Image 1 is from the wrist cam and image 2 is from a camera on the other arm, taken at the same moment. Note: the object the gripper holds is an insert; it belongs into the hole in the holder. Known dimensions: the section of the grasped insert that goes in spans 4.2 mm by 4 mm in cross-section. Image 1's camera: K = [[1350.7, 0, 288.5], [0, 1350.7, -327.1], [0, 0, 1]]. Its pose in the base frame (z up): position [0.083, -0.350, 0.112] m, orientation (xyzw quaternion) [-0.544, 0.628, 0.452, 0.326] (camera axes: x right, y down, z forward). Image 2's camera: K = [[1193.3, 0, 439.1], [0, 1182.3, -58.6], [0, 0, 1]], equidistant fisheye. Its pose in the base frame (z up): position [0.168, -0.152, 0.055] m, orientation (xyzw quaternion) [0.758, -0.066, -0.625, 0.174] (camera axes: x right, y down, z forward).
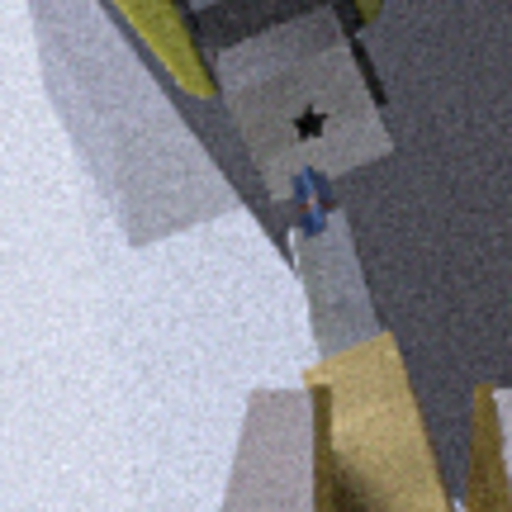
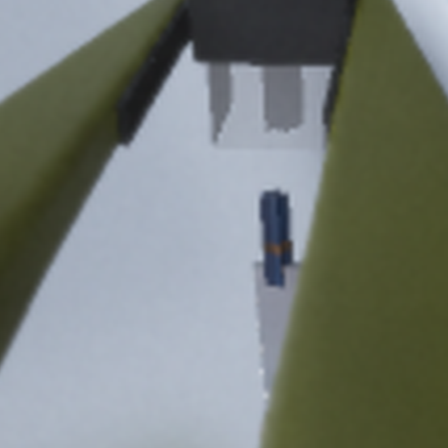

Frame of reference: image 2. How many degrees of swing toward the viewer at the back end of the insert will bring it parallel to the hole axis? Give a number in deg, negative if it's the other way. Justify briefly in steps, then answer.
Tip at x=272, y=193
20 mm back along its center line: x=282, y=320
If it were straight, that would be at x=280, y=314
The difference has a component of 5.9 px toward the viewer
At about 3.65 px/mm, that's 5.9 / 3.65 = 1.6 mm
Its back end leans asin(1.6 / 20) = 5° that way, so its tip points away from the viewer
Answer: -5
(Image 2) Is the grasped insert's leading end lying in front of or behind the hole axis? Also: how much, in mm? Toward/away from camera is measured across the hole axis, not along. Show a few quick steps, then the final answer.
Image 2: tip at x=272, y=193, hole at x=283, y=125
Image 1: tip at x=307, y=180, hole at x=310, y=124
Let g be the gap along the axis, d the offset away from image 2's camera, and s the offset to the right in image 2
s ≈ -2.0 mm
In image 2 it looks 9.5 mm out along the axis: 0.92 g - 0.39 d = 9.5
In image 1 it looks 5.9 mm out along the axis: 0.51 g + 0.86 d = 5.9
Solving: g = 10.6 mm, d = 0.6 mm
Answer: behind, 0.6 mm
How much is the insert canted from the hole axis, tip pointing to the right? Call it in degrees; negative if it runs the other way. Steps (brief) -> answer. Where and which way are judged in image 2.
Tip at x=272, y=193
20 mm back along its center line: x=282, y=320
If it were straight, that would be at x=280, y=314
The difference has a component of 0.8 px to the right
At about 6.95 px/mm, that's 0.8 / 6.95 = 0.1 mm
Its back end leans asin(0.1 / 20) = 0° that way
Answer: 0
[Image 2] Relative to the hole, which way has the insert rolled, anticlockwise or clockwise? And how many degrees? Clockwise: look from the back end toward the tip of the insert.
Hard to tell from this view: probably between 24° clockwise and 12° anticlockwise. A closer look or another angle would help.
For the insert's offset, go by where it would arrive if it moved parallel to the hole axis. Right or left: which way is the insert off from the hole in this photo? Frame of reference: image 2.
It's off to the left.
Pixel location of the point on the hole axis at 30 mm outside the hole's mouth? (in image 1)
x=351, y=274
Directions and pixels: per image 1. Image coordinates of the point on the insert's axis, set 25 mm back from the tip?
x=339, y=302
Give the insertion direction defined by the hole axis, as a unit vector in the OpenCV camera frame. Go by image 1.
[-0.13, -0.19, 0.97]
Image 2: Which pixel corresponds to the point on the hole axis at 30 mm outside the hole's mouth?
x=294, y=313
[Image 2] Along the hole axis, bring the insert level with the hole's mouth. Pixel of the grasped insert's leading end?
x=268, y=124
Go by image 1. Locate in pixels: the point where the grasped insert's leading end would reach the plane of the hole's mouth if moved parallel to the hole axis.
x=296, y=132
